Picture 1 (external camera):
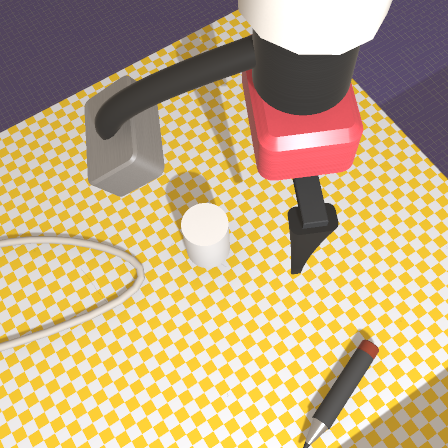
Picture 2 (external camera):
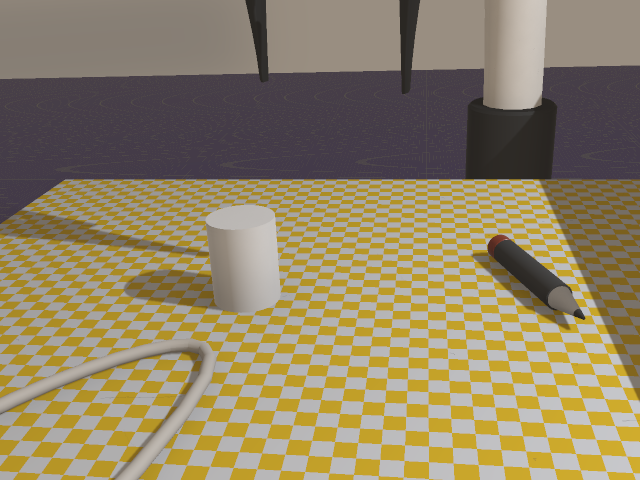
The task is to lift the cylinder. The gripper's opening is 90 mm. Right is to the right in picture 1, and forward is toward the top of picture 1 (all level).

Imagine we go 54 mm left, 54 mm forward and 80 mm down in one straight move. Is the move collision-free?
No.
